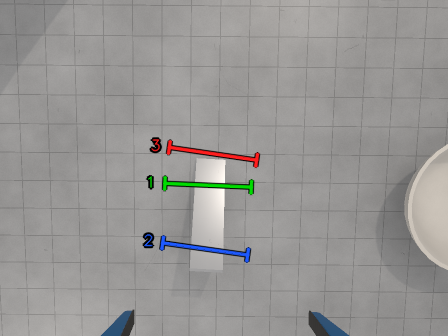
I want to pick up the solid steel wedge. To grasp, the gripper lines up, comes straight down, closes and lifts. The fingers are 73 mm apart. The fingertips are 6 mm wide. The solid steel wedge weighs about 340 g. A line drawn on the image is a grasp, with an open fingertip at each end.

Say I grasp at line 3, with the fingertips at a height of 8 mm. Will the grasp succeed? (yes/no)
no
